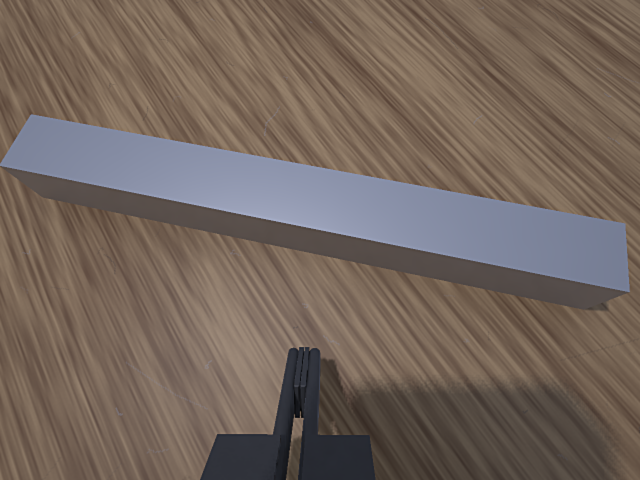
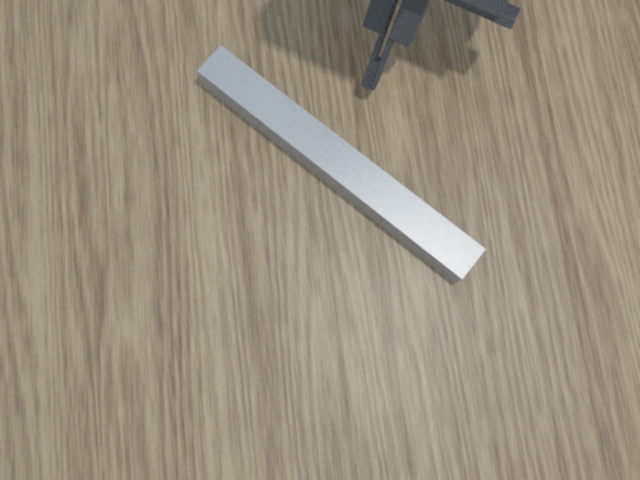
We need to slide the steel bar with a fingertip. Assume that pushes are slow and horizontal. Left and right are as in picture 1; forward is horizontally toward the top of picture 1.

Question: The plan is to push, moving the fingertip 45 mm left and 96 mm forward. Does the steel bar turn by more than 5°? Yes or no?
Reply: Yes
